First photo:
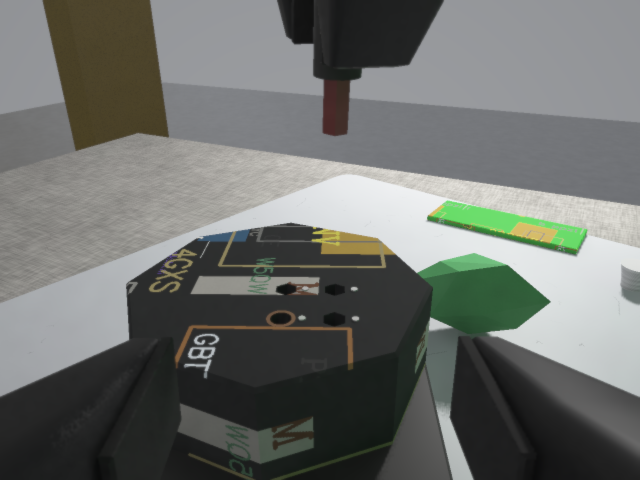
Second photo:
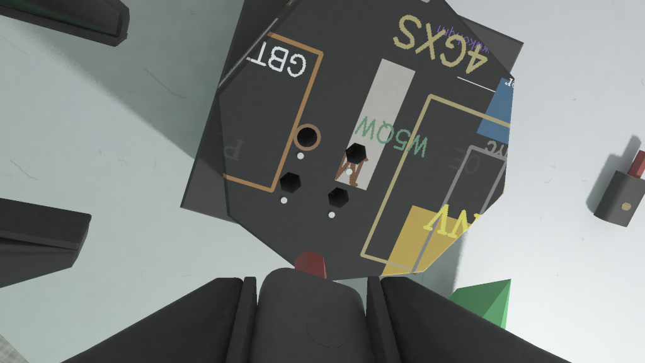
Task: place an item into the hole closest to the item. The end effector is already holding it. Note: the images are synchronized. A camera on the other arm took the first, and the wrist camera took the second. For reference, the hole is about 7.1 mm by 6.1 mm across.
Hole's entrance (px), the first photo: (334, 319)
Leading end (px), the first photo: (335, 131)
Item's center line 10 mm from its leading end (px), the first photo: (336, 89)
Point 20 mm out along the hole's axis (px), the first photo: (334, 256)
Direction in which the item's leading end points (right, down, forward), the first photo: [-0.02, 0.86, 0.52]
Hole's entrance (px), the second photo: (290, 182)
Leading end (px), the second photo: (310, 264)
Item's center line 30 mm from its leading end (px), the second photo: (312, 357)
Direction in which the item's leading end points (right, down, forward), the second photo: [-0.02, -0.32, 0.95]
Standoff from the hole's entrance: 53 mm
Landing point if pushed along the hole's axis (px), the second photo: (290, 182)
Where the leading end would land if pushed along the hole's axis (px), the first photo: (334, 319)
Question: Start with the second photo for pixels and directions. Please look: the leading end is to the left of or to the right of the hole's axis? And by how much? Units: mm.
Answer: 0 mm
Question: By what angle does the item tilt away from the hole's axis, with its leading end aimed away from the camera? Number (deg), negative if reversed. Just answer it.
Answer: +1
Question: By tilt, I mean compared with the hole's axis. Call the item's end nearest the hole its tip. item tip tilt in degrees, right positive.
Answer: 6
